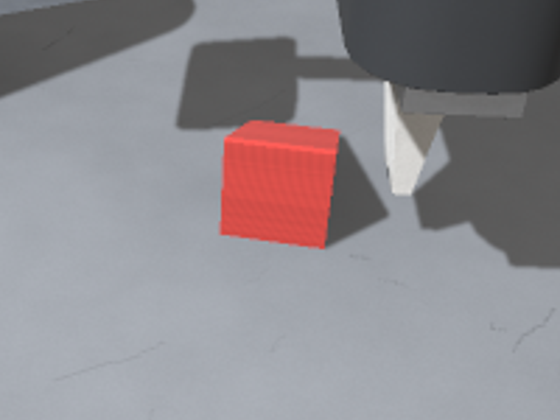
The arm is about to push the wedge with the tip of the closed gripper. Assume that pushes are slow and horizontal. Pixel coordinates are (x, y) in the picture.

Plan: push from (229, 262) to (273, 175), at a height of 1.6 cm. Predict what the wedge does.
It slides along with almost no turn.
